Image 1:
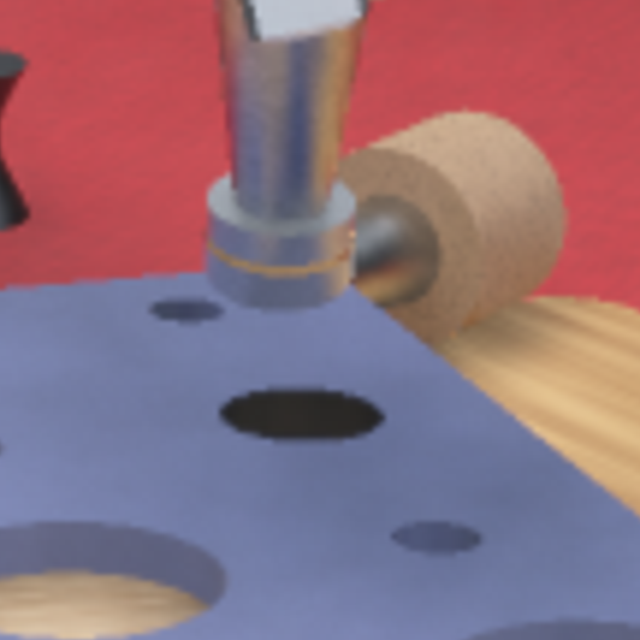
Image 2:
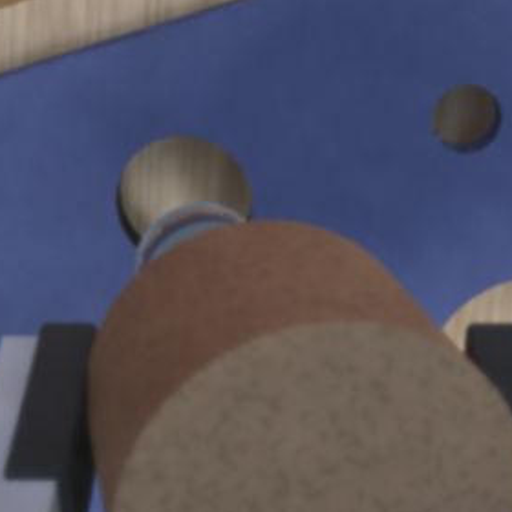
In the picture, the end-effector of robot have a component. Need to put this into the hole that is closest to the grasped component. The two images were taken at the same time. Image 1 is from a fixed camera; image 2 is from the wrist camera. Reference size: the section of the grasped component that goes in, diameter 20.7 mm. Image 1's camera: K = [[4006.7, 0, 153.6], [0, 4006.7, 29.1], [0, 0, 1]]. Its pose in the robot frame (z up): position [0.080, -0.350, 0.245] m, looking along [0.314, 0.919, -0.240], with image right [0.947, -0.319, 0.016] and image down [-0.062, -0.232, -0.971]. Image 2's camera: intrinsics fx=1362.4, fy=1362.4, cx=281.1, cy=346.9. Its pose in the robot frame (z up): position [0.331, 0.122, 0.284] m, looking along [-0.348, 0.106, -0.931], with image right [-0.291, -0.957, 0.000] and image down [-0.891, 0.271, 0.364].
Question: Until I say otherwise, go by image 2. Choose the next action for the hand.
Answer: Swing the component's back end 11° to the left and 3° away from the viewer, pivoting on its leading end. Move the component 5 mm to the left and 3 mm toward the viewer. Then guide it straight in.
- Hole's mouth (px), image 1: [301, 414]
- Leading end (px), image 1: [277, 277]
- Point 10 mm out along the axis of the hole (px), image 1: [303, 348]
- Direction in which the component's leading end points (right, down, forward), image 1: [-0.03, 0.90, 0.43]
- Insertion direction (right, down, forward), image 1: [-0.02, 0.97, 0.24]
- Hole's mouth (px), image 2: [184, 203]
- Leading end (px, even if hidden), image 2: [199, 264]
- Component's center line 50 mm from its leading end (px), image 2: [256, 380]
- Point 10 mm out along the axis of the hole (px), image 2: [180, 219]
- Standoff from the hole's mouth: 22 mm
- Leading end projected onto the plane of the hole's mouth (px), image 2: [206, 226]
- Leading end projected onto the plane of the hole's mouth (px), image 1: [274, 423]
